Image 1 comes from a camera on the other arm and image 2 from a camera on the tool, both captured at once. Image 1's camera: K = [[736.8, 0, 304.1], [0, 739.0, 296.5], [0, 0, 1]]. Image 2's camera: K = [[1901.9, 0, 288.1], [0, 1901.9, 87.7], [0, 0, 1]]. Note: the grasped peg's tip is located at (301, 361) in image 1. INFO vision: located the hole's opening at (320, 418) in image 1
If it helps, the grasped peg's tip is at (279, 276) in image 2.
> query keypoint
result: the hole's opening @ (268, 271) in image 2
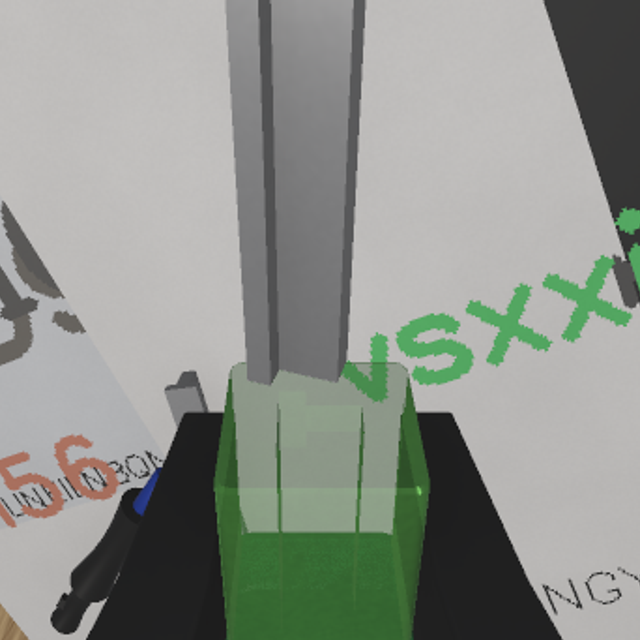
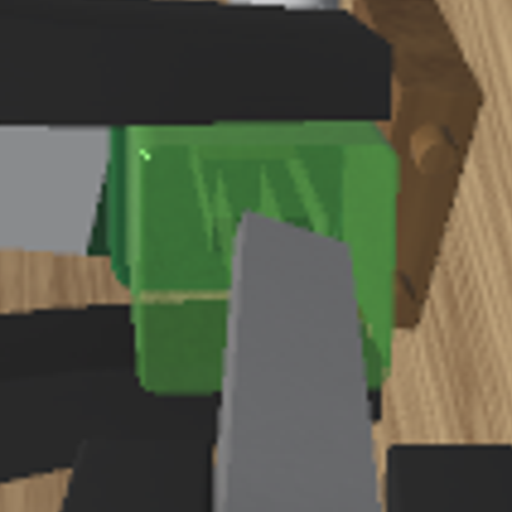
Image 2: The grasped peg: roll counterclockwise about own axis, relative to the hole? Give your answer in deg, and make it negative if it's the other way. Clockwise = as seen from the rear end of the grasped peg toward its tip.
-18
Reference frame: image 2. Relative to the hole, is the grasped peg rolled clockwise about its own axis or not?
yes
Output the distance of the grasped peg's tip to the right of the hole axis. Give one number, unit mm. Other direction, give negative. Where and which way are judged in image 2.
0.6
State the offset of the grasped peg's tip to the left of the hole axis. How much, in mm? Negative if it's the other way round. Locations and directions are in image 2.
-0.6
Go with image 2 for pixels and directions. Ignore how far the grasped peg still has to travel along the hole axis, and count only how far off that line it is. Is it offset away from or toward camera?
Toward
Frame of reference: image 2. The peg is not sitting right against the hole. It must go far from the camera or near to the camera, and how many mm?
Far from the camera, by 1.5 mm.
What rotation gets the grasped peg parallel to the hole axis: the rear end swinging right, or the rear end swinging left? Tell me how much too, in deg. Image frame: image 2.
right, 6°
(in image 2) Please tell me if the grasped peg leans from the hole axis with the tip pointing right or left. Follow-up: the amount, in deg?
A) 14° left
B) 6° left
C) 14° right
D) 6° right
D
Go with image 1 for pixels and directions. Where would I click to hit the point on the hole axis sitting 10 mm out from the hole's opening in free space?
(321, 325)
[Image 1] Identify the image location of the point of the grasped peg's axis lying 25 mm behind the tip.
(302, 77)
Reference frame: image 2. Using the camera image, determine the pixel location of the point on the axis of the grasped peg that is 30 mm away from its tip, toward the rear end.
(278, 465)
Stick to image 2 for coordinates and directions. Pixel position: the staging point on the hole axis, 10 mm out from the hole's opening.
(283, 320)
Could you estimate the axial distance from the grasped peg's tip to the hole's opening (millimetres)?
6.2 mm
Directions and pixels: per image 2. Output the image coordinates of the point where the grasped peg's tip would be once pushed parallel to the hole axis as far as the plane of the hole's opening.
(269, 248)
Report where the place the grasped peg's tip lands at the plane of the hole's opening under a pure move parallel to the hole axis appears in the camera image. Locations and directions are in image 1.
(302, 417)
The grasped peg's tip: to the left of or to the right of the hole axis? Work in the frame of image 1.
left
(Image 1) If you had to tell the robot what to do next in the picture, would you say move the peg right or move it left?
I'd say move it right.
